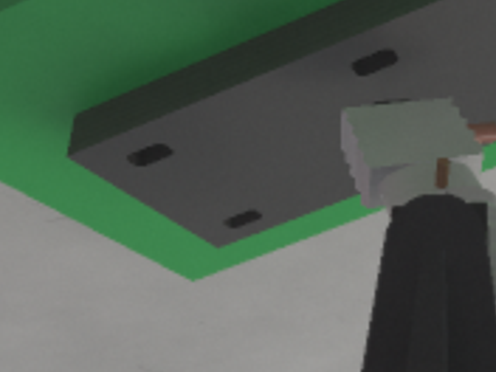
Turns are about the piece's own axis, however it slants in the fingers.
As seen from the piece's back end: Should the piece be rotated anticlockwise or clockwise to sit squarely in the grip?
anticlockwise
